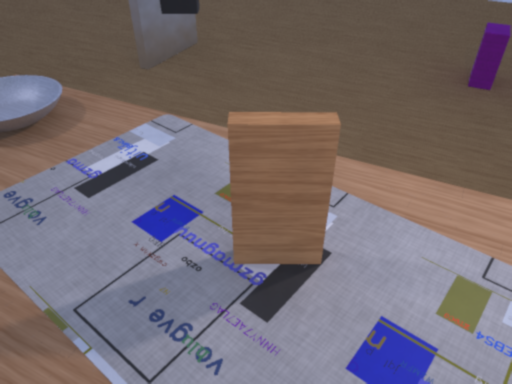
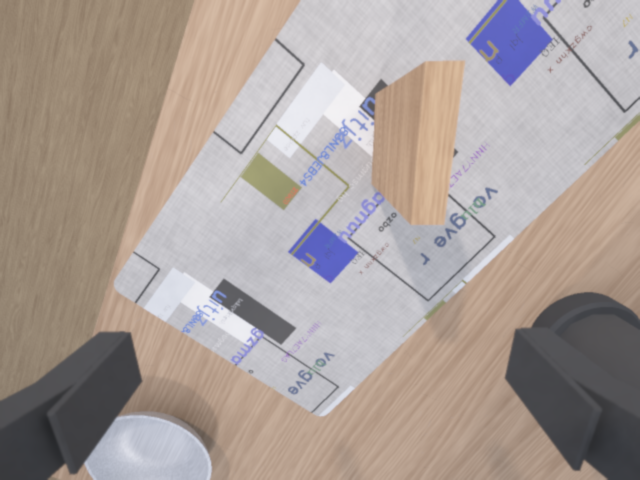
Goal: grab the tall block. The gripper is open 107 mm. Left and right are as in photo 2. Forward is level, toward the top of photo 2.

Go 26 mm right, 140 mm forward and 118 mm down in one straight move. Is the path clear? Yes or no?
Yes
